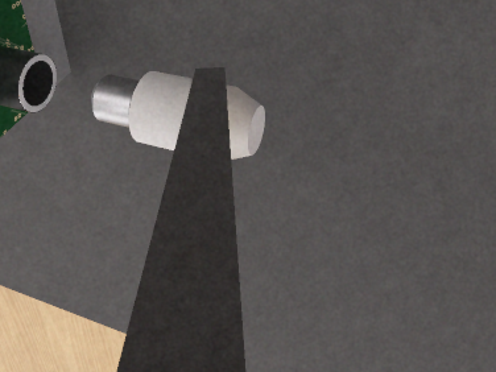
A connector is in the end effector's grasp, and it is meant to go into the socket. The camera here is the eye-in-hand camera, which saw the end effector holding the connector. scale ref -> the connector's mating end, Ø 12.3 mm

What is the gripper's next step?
It's lined up and straight, so guide it straight in.
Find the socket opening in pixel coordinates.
x=38, y=83
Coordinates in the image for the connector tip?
x=100, y=96
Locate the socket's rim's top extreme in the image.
x=43, y=60
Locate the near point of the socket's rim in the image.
x=23, y=80
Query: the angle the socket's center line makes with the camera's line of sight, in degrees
53°
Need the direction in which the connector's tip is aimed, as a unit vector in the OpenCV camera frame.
[-0.92, -0.18, 0.36]
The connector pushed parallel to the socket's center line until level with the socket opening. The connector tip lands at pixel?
x=38, y=82
